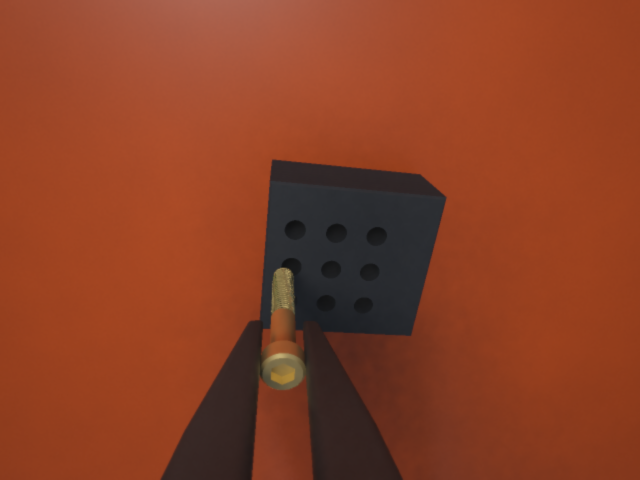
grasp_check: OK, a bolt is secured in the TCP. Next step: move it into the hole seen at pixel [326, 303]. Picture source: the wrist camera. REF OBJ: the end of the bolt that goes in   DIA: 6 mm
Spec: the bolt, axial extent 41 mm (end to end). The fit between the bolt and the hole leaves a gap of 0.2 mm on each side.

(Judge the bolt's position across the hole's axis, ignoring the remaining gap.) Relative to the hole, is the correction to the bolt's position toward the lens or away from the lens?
Away from the lens
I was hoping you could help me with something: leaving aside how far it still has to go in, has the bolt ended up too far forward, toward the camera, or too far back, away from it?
forward
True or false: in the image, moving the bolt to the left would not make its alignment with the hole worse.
False
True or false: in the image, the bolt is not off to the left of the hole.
False
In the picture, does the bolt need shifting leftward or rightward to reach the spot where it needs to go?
It needs shifting rightward.
